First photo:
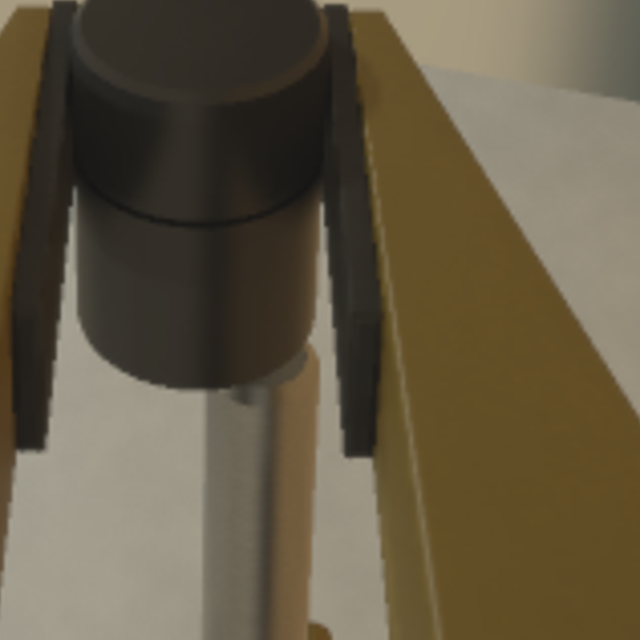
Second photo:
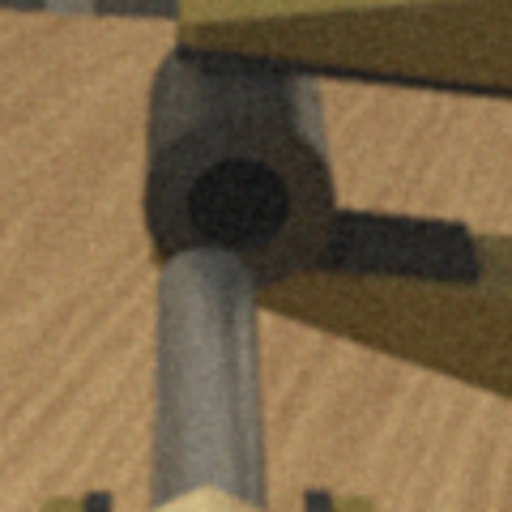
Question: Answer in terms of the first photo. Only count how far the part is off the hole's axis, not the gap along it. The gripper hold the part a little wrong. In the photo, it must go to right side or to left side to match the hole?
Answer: Left side
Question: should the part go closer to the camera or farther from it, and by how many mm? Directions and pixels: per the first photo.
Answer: closer to the camera, 3 mm
